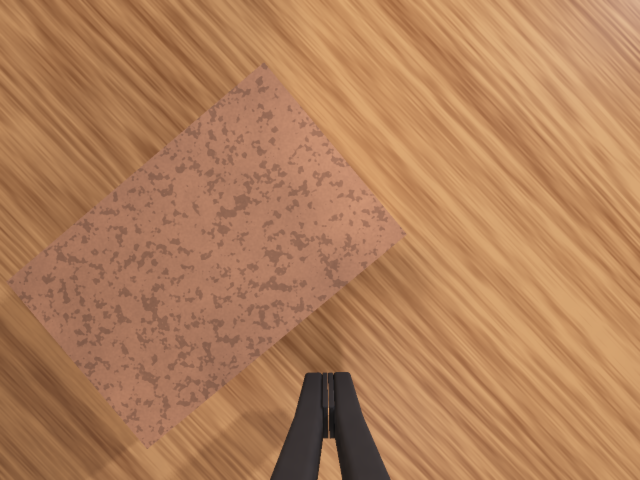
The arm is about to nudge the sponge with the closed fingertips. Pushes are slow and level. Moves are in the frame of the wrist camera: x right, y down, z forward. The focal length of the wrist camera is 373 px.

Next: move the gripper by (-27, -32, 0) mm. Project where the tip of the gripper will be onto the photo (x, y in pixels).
(244, 286)

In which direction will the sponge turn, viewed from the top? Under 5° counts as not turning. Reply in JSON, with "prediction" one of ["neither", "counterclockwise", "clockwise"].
{"prediction": "neither"}

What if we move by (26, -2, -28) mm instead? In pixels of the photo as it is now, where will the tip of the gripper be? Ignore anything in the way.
(436, 422)
